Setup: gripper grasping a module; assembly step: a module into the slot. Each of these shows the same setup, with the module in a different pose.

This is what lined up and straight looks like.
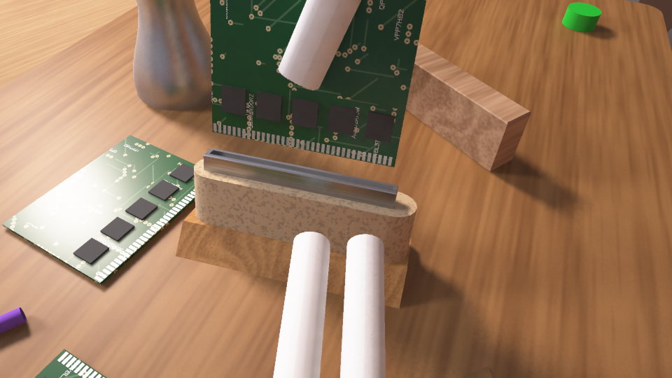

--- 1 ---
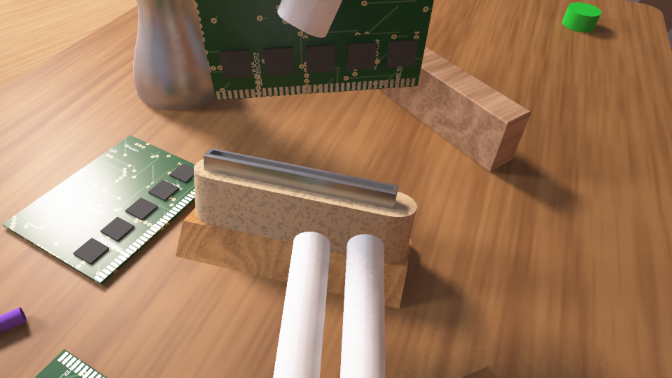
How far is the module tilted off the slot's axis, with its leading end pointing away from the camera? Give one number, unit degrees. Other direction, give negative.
21
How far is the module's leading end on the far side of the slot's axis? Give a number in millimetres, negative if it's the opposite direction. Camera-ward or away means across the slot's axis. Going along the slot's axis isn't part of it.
-1.3
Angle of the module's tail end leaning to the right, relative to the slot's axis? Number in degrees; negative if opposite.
-5
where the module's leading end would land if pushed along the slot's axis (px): (311, 172)
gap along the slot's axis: 32.8 mm

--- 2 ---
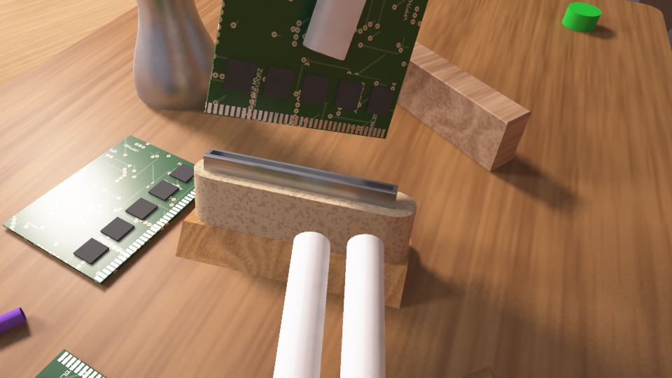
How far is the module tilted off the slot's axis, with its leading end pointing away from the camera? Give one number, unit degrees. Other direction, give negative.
-7
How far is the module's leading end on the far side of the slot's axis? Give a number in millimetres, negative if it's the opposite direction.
0.1
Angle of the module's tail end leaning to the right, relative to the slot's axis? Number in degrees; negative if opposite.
9
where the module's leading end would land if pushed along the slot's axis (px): (299, 169)
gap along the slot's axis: 18.3 mm

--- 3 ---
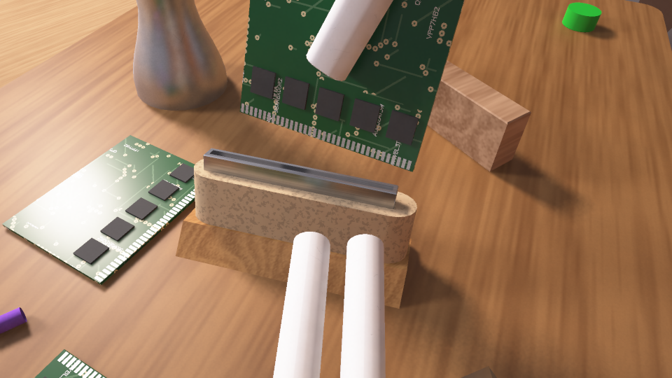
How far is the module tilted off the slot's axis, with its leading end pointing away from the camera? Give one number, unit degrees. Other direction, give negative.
0
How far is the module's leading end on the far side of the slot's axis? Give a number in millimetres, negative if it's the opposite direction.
-1.1
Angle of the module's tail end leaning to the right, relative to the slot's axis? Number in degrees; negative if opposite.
4
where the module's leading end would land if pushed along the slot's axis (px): (319, 172)
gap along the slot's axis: 14.1 mm

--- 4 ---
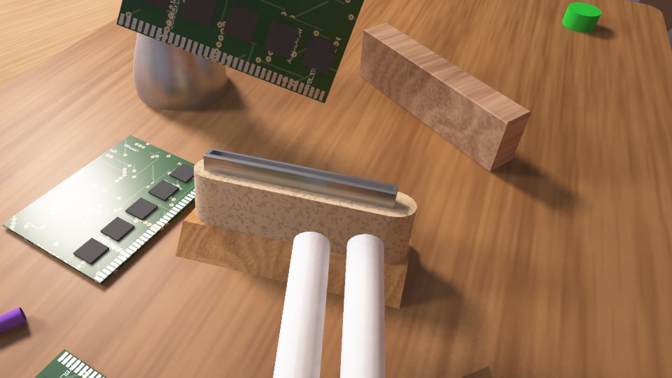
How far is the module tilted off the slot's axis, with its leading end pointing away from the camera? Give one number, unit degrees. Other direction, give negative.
-12
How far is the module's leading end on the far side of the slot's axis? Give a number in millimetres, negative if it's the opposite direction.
-2.1
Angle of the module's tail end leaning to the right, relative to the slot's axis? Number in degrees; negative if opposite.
17
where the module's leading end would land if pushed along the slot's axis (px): (226, 168)
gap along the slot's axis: 39.8 mm

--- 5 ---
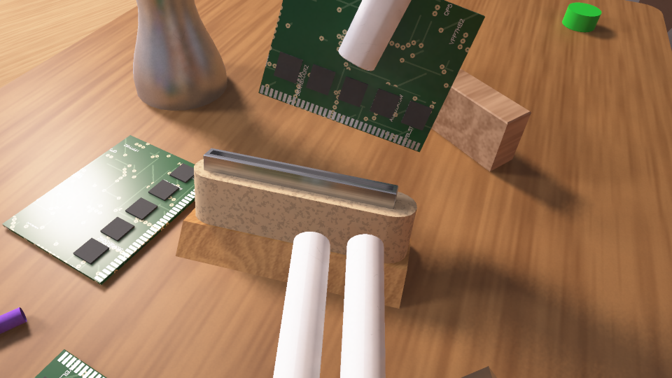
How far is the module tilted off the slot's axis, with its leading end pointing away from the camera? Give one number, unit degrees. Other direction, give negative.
2
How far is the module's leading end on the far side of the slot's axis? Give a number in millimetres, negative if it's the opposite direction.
23.0
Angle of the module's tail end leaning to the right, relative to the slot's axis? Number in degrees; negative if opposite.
12
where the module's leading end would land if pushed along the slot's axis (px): (336, 149)
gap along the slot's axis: 12.7 mm

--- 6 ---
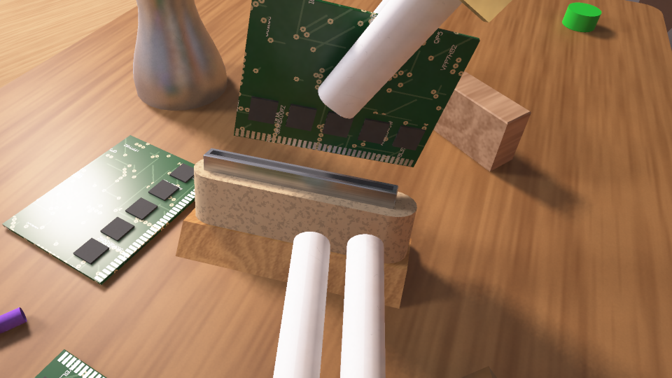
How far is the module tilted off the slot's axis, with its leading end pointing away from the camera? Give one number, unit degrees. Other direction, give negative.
17
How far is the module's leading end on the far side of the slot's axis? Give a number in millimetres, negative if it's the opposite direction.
3.3
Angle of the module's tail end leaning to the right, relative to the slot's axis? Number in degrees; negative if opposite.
9
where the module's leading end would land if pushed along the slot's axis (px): (324, 168)
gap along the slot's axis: 7.7 mm

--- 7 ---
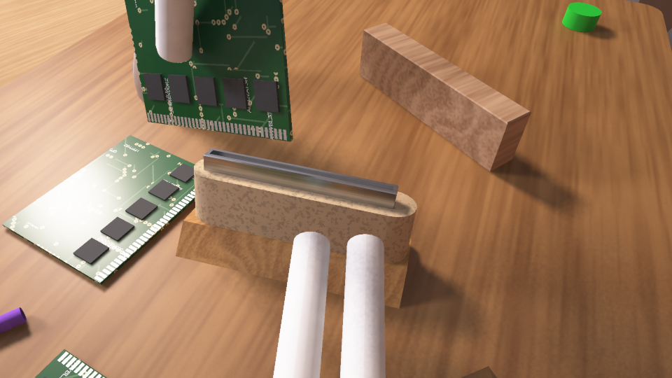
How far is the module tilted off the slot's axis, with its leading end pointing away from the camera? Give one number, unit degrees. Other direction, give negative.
-9
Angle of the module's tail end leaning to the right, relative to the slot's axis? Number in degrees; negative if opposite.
-8
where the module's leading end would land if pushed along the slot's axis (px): (214, 163)
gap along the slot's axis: 13.8 mm
